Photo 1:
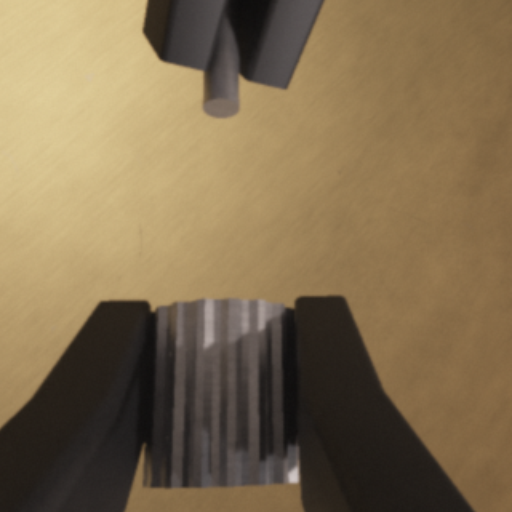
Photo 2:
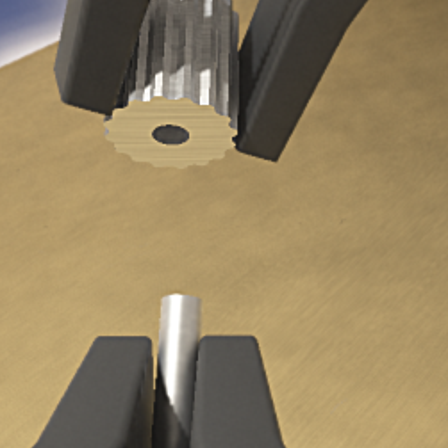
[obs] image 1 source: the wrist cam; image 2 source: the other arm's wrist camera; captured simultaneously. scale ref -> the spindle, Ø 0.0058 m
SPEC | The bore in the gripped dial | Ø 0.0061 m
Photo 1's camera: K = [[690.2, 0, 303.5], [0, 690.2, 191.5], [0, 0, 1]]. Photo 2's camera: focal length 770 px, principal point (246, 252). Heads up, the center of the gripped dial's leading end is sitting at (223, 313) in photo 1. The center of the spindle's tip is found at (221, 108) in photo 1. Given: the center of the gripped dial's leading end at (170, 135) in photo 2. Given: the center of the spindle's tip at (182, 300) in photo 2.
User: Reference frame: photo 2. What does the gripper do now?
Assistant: Tilt the gripped dial's back end 5 degrees to the near side, pivoting on its leading end. Move the gripped dial 3.5 mm right and 9.1 mm to the near side. Then slide it straight on.
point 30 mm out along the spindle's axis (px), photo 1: (219, 293)
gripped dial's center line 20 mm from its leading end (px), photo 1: (222, 455)
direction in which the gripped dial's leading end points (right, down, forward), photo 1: [-0.03, -0.94, 0.35]
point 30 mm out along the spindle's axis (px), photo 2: (195, 109)
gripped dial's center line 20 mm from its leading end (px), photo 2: (176, 35)
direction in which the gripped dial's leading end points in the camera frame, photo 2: [-0.01, 0.92, -0.40]
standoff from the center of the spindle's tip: 30.0 mm
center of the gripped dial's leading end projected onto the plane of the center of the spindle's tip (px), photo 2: (157, 315)
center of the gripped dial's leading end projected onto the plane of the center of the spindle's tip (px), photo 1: (225, 139)

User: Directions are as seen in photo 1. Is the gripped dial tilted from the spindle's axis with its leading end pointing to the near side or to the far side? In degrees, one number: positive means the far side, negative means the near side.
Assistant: -5

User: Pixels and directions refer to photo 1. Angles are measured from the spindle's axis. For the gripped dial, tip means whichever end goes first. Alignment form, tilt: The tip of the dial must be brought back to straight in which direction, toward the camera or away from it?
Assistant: The tip must be brought back 5° away from the camera.

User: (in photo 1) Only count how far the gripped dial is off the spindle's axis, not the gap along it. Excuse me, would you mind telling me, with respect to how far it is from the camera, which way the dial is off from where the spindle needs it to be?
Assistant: Too far from the camera

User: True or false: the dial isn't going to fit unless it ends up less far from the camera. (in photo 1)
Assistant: True
